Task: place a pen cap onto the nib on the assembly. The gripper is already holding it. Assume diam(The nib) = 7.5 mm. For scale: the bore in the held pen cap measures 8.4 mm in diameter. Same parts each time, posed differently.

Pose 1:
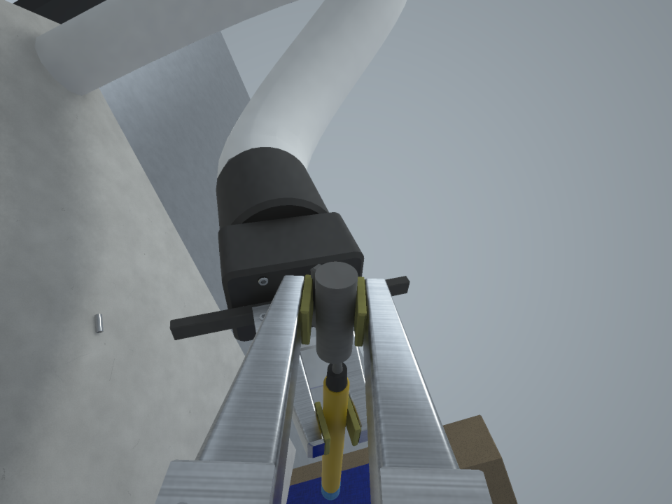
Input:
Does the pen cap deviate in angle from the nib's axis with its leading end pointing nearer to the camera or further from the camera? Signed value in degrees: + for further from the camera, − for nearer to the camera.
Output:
-1

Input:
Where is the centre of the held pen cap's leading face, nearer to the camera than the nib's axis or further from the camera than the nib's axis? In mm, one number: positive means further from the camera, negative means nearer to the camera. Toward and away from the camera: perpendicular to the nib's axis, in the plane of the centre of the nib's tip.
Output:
-0.1

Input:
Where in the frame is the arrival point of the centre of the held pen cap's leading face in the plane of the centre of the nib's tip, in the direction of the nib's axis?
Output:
[333, 359]

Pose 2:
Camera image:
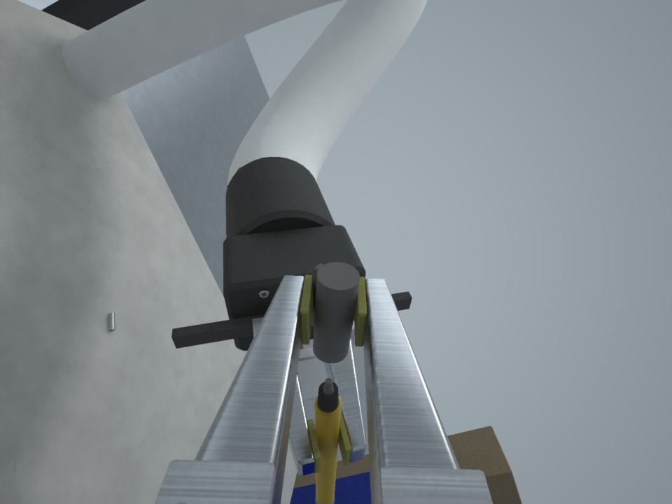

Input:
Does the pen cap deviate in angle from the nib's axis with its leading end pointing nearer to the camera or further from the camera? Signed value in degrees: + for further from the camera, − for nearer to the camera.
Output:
0

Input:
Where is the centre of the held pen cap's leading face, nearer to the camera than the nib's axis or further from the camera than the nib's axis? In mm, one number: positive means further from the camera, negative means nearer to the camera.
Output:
+4.3

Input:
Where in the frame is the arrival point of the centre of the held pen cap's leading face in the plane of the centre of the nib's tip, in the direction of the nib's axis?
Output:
[330, 369]
